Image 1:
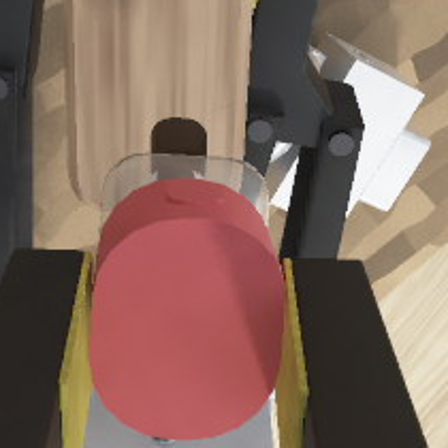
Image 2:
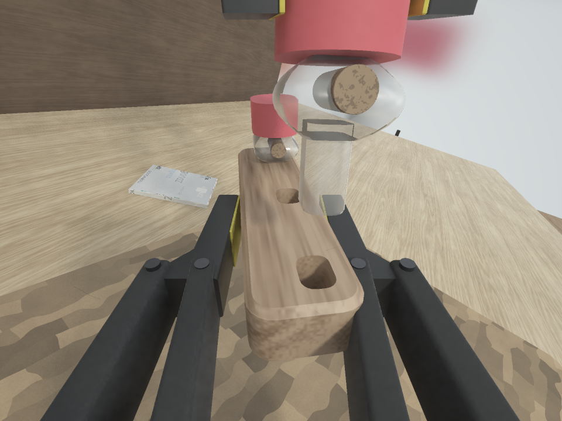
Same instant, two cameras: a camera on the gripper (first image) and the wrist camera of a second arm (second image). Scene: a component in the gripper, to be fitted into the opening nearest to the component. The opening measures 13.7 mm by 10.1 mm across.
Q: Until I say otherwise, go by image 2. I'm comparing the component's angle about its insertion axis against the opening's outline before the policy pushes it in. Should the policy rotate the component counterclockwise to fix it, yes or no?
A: Yes.
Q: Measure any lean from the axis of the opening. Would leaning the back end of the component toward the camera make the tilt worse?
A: No
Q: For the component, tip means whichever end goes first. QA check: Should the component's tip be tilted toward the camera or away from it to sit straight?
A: The tip should be tilted 8.8° away from the camera.
